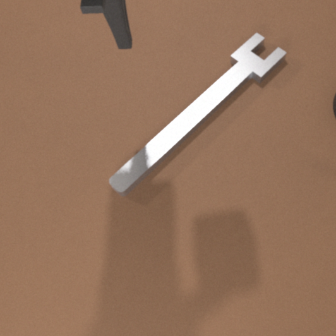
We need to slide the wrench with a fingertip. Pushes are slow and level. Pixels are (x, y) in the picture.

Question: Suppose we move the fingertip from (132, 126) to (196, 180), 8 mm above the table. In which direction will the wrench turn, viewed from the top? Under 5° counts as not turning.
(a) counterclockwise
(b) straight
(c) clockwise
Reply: a
